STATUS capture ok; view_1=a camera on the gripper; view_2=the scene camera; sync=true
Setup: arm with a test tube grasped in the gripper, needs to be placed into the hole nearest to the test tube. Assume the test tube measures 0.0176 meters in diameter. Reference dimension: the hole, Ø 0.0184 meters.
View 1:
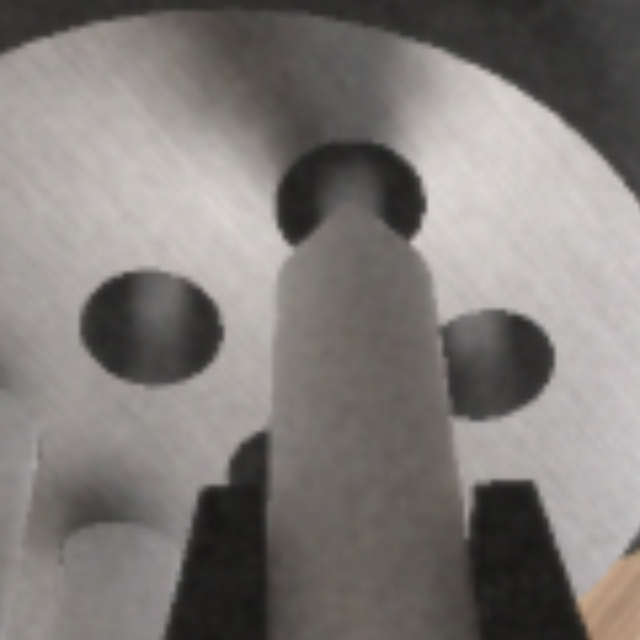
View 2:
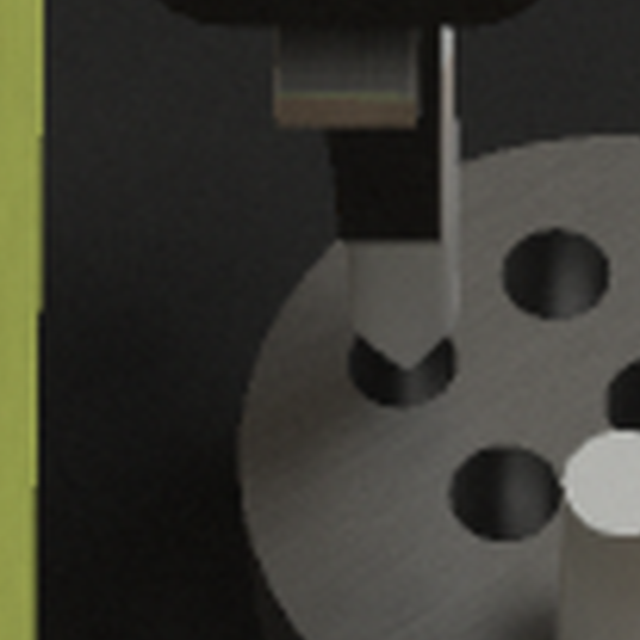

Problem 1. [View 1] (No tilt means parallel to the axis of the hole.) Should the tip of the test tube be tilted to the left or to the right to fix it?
The tip should be tilted to the left.
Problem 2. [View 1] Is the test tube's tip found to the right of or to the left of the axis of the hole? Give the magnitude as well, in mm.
0 mm
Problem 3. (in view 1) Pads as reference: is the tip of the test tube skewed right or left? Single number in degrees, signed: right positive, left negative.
0.0
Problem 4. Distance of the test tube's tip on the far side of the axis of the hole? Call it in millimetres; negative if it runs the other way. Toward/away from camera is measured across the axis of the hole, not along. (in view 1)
1
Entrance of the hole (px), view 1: [350, 206]
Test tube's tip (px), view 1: [350, 218]
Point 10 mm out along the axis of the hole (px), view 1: [355, 251]
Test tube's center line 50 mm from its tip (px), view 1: [365, 502]
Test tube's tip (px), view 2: [406, 356]
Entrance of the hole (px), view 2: [402, 361]
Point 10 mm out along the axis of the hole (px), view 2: [400, 328]
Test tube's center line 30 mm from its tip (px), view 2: [401, 258]
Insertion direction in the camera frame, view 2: [0.06, 0.40, 0.92]
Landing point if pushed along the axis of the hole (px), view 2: [407, 361]
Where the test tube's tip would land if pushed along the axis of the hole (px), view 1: [350, 212]
